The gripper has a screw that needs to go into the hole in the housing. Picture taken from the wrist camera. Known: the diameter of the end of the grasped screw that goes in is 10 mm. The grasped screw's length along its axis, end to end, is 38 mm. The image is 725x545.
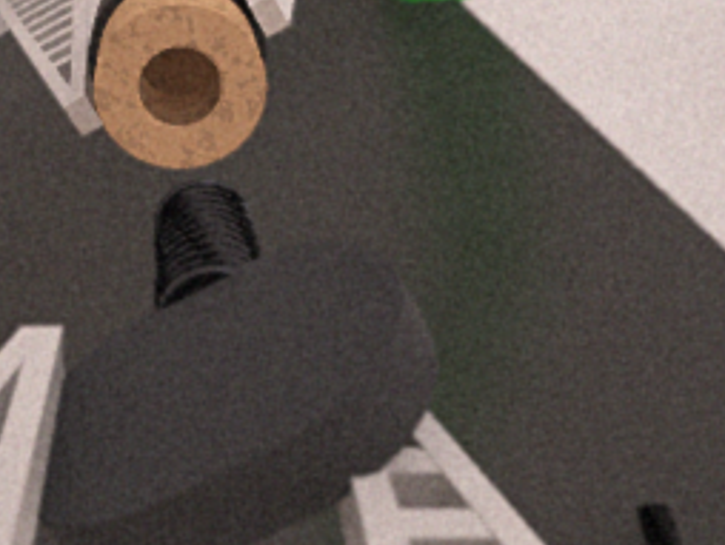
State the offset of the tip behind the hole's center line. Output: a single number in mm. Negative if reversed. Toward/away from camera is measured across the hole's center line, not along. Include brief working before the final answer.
Tip at (203, 221), hole at (180, 88)
Gap along the axis ≈ 28.6 mm
Pushed straight in, it lands at (192, 118)
Its miss has a component of 31.0 px away from the viewer
Scale that way ≈ 7.5 px/mm
Offset = 31.0 / 7.5 = 4.1 mm
Final answer: 4.1

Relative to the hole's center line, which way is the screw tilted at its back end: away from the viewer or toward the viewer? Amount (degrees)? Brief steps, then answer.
Tip at (203, 221)
30 mm back along its center line: (226, 423)
If it were straight, that would be at (223, 418)
The difference has a component of 5.2 px away from the viewer
At about 12.32 px/mm, that's 5.2 / 12.32 = 0.4 mm
Its back end leans asin(0.4 / 30) = 1° that way, so its tip points toward the viewer
Final answer: 1° away

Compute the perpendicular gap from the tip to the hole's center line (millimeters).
4.3
